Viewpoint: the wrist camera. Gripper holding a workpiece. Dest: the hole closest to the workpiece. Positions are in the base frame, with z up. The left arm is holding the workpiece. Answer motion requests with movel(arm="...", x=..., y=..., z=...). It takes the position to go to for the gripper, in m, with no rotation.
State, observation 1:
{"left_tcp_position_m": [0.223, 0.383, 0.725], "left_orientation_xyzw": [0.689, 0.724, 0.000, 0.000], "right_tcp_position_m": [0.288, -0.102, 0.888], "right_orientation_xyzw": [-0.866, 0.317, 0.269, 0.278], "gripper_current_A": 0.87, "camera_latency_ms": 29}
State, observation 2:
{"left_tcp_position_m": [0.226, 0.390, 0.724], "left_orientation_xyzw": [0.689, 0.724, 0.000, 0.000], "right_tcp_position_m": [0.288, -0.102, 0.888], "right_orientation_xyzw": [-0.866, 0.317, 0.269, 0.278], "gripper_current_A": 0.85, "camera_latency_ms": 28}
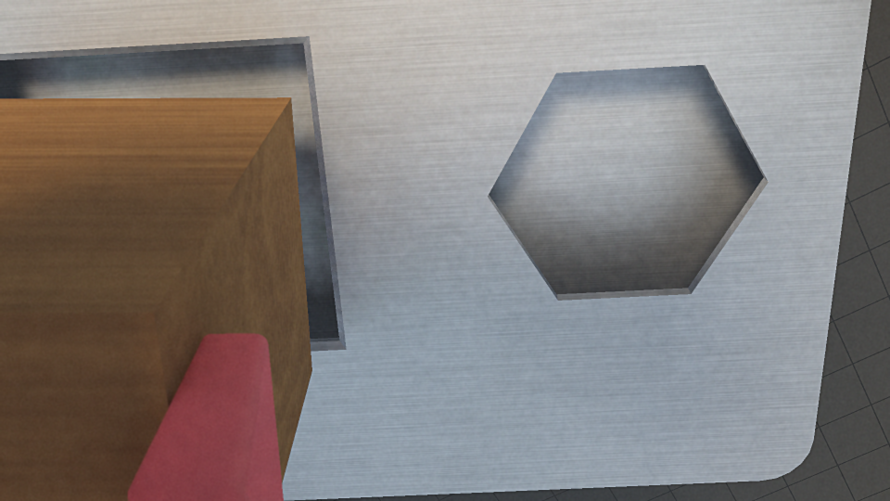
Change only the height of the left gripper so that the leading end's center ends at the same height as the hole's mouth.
movel(arm="left", x=0.226, y=0.390, z=0.718)
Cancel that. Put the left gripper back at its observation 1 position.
movel(arm="left", x=0.223, y=0.383, z=0.725)
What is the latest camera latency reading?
28 ms
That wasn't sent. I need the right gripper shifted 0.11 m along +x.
movel(arm="right", x=0.398, y=-0.102, z=0.888)
